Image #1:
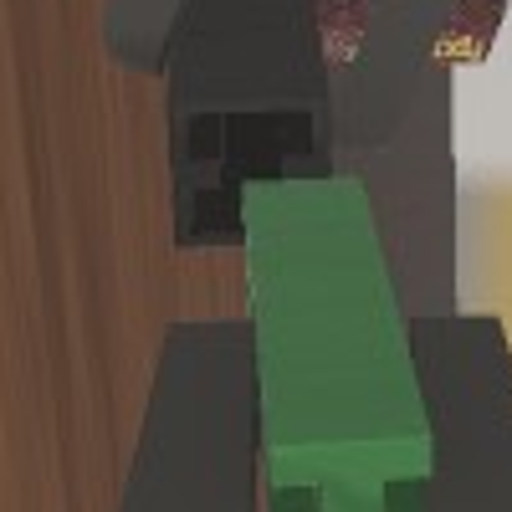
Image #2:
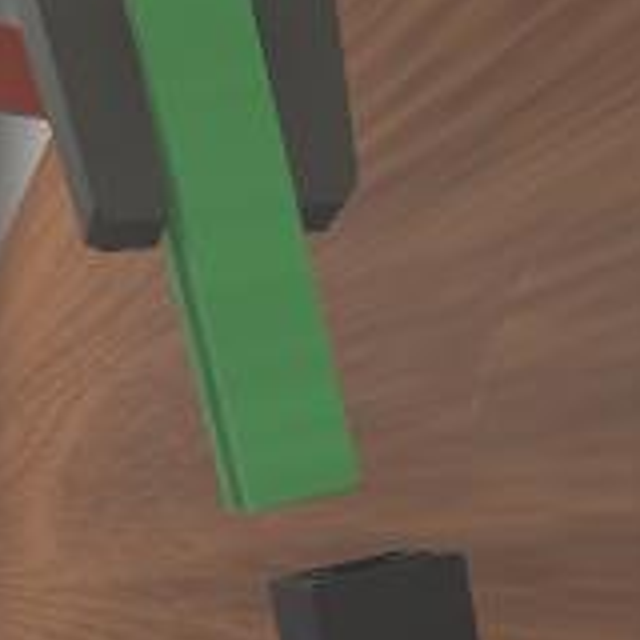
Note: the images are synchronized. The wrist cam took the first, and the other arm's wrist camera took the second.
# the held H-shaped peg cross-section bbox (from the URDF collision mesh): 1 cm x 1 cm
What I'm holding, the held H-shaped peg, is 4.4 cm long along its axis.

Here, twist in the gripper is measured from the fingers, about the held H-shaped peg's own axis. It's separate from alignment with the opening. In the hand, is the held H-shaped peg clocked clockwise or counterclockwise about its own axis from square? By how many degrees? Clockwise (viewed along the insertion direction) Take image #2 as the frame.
0°
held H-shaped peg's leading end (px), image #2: (292, 499)
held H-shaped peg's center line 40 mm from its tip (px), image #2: (187, 48)
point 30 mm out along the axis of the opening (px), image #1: (253, 325)
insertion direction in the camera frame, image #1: [-0.05, -0.38, 0.92]
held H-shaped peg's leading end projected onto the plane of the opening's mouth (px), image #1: (300, 201)
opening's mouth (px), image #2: (361, 565)
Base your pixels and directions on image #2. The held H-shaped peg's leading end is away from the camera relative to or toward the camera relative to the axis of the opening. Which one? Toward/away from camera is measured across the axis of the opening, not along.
away
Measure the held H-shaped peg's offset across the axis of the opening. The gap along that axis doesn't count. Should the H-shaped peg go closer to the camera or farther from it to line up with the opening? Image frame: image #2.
Closer
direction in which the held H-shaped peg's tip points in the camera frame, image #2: [0.22, 0.97, 0.14]
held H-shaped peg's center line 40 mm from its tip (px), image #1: (346, 476)
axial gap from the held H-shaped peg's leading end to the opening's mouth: 6.9 mm
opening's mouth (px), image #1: (251, 172)
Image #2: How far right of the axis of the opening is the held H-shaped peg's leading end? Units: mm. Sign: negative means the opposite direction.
-4.9
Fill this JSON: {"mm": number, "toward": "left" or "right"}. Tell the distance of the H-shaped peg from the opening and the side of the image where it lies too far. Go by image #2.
{"mm": 4.9, "toward": "left"}
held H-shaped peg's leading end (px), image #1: (303, 233)
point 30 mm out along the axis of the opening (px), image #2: (295, 230)
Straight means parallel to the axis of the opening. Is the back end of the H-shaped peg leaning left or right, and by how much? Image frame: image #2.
Left, 2°
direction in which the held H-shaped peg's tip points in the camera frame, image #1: [-0.09, -0.37, 0.92]
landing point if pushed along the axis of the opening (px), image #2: (307, 574)
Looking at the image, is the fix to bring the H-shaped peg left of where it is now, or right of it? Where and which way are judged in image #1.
The fix is to bring it left.
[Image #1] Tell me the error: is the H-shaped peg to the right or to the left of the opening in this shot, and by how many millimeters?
To the right, 4.2 millimeters
